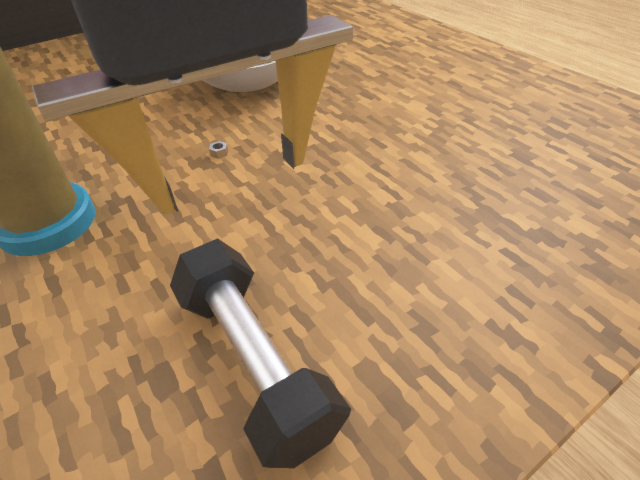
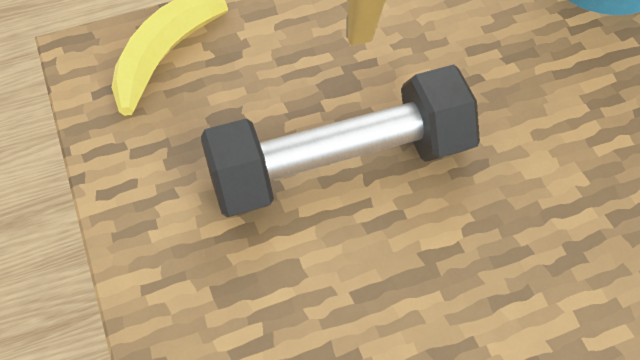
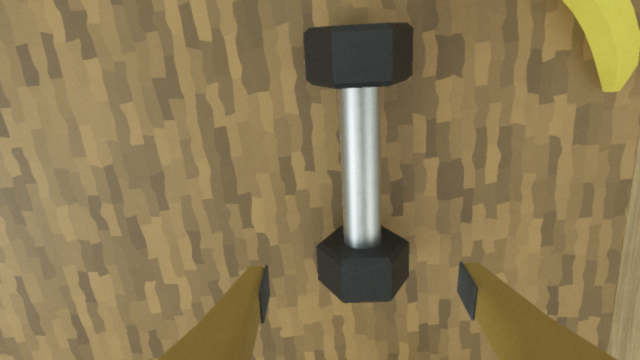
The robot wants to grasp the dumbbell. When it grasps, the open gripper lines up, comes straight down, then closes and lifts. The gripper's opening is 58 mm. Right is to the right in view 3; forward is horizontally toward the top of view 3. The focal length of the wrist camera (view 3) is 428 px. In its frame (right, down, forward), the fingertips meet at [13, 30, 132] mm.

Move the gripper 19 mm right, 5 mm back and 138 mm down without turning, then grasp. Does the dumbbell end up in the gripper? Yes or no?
Yes

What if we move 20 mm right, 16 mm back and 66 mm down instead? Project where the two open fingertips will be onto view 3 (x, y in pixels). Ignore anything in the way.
[330, 232] and [455, 230]

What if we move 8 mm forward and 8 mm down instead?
[271, 242] and [453, 239]
